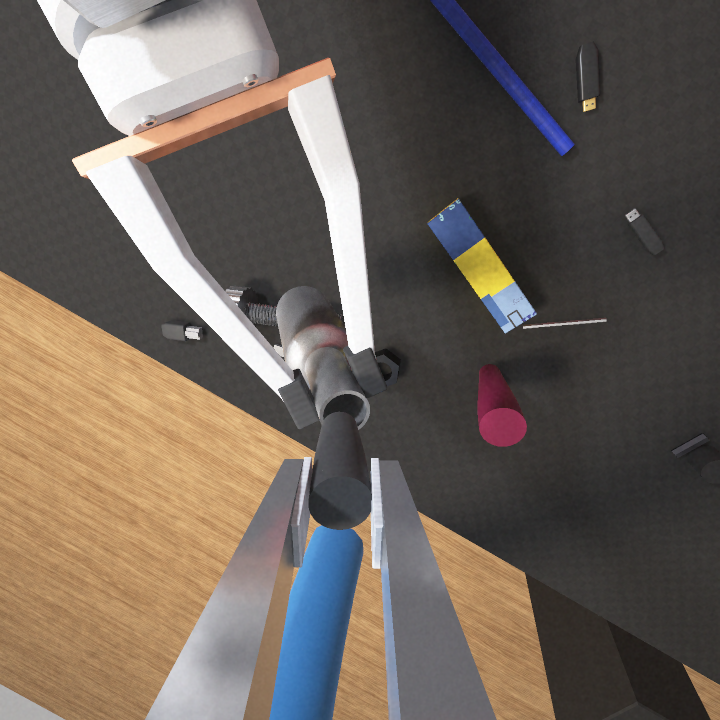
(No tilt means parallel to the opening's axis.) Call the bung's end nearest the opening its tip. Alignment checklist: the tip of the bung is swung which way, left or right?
right

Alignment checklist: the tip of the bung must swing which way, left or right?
left

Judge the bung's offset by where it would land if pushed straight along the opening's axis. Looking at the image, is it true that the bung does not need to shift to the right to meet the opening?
No

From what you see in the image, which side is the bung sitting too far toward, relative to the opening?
The left

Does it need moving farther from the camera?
No.

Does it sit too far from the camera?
Yes.

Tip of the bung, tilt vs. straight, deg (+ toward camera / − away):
-8°

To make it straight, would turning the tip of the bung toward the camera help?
Yes
